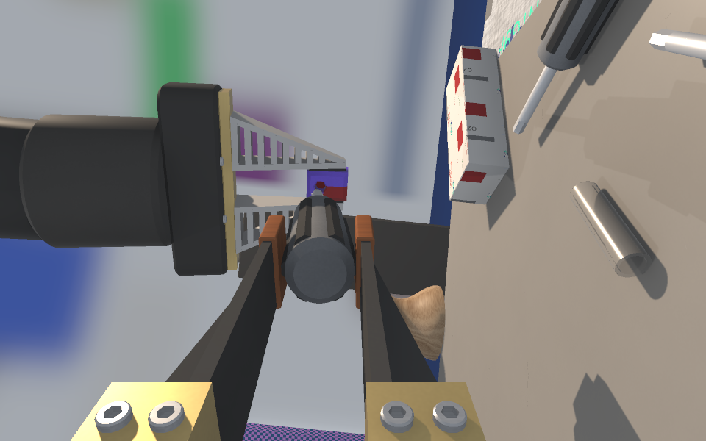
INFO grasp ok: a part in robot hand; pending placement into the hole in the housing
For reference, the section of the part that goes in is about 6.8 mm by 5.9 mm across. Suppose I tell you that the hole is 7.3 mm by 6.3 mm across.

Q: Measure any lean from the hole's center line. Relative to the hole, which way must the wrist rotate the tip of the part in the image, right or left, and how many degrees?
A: Right, 3 degrees
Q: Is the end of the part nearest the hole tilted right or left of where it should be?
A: left
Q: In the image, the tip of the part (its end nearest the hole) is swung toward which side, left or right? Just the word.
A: left
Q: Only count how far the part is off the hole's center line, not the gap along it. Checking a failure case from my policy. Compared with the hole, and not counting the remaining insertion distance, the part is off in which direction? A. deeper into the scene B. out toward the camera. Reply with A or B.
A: A
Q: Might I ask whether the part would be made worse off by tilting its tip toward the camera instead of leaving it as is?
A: No
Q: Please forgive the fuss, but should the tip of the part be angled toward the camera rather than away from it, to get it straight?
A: Yes
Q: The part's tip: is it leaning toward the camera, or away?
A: away
